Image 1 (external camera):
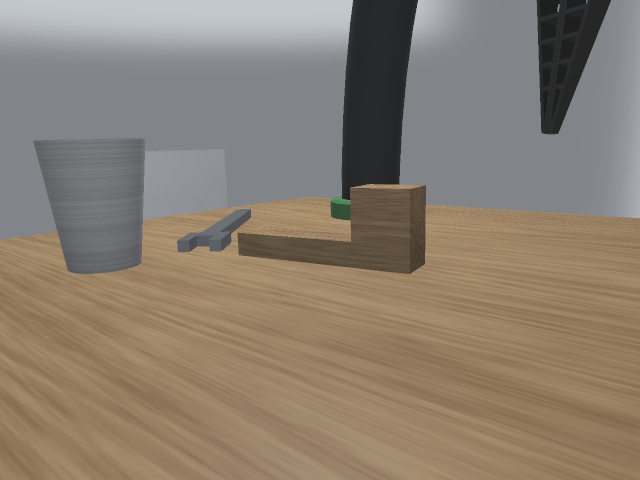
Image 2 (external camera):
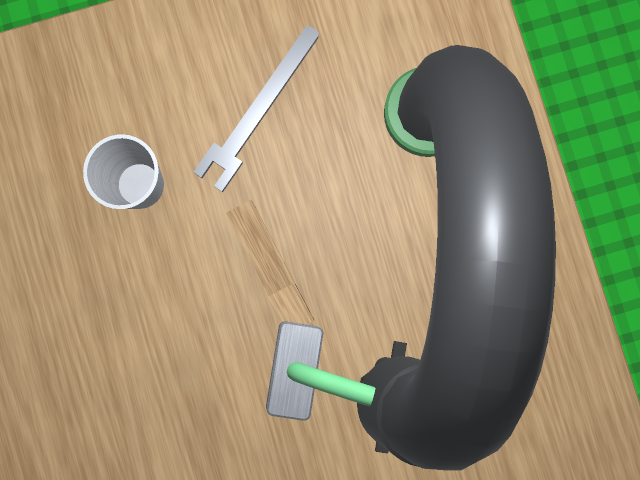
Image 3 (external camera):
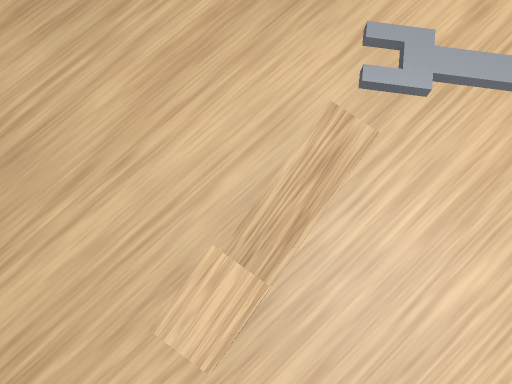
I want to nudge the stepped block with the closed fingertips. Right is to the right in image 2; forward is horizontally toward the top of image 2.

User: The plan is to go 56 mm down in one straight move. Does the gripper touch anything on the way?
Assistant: No.
